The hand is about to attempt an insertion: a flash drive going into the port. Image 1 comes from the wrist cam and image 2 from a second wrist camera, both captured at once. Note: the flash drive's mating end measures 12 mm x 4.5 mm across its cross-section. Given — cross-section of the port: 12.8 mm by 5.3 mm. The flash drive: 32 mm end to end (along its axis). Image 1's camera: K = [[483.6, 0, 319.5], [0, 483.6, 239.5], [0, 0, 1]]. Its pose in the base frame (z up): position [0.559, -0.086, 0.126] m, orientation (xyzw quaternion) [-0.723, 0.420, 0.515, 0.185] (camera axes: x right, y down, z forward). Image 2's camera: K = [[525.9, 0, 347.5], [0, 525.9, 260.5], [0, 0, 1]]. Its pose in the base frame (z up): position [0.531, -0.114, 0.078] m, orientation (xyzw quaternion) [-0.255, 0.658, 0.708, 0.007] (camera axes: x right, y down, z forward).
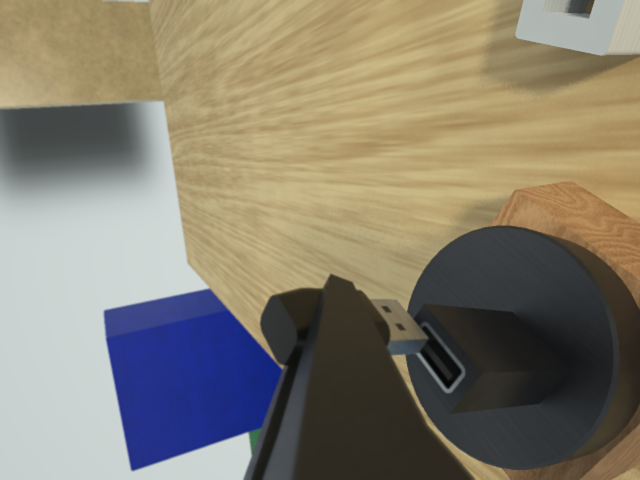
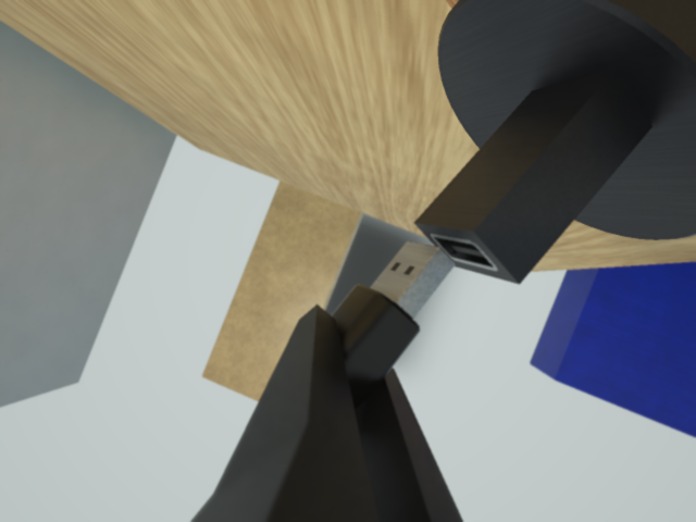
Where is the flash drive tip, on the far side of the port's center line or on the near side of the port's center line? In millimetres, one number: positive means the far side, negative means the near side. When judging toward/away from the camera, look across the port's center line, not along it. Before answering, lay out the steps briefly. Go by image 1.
Image 1: tip at [407, 325], port at [436, 356]
Image 2: tip at [430, 251], port at [462, 251]
Let g be the gap along the axis, d the offset away from image 1's camera, and s the offset downward in image 1
s ≈ -6.0 mm
In image 1 it looks 5.5 mm out along the axis: 0.64 g + 0.77 d + 0.04 s = 5.5
In image 2 it looks 3.5 mm out along the axis: 0.96 g + 0.27 d - 0.08 s = 3.5
Solving: g = 1.4 mm, d = 6.3 mm
Answer: 6.3
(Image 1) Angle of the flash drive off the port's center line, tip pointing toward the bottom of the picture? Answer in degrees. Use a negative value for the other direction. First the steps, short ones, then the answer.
Tip at [407, 325]
30 mm back along its center line: [288, 328]
If it were straight, that would be at [289, 319]
The difference has a component of 9.2 px toward the bottom of the picture
At about 5.8 px/mm, that's 9.2 / 5.8 = 1.6 mm
Its back end leans asin(1.6 / 30) = 3° that way, so its tip points toward the top of the picture
Answer: -3
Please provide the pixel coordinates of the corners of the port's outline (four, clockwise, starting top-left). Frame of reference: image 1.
[424, 324], [463, 371], [448, 390], [411, 342]
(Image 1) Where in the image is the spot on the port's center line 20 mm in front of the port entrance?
[361, 356]
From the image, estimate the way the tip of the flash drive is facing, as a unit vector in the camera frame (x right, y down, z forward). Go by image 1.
[0.80, 0.09, 0.59]
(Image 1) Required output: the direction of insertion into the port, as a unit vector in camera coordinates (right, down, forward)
[0.80, 0.14, 0.59]
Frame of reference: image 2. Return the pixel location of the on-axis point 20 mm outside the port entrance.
[379, 346]
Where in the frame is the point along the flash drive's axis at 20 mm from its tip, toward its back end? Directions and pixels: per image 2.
[359, 341]
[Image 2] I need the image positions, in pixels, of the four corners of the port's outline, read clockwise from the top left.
[432, 236], [474, 244], [495, 268], [451, 257]
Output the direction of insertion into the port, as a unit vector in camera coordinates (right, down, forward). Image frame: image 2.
[0.67, -0.74, 0.13]
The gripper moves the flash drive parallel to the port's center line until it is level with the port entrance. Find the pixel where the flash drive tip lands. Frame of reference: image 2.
[435, 245]
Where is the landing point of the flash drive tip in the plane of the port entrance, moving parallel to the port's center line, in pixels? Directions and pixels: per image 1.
[411, 325]
